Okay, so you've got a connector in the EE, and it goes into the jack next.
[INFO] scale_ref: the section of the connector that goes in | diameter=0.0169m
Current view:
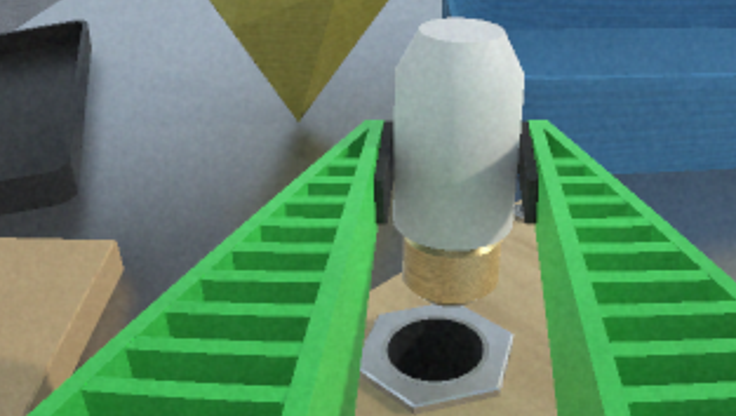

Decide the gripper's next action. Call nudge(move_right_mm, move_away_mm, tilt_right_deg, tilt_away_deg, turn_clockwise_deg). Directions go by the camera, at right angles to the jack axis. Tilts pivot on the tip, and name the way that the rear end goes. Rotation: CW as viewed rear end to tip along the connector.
nudge(-2.7, -4.2, -2, -3, 0)
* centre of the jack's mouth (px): [435, 348]
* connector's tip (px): [449, 287]
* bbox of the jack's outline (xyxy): [387, 318, 483, 381]
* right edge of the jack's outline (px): [483, 348]
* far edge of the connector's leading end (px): [449, 269]
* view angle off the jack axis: 49 deg
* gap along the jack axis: 1.07 cm
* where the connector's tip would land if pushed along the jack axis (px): [450, 333]
